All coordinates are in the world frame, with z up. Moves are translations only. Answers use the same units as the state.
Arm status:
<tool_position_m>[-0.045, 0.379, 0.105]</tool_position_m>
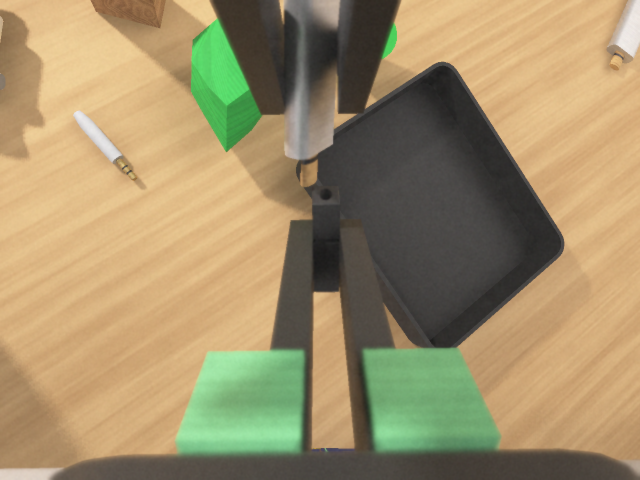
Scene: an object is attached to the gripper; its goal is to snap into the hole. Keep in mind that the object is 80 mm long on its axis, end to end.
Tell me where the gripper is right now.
[-0.045, 0.379, 0.105]
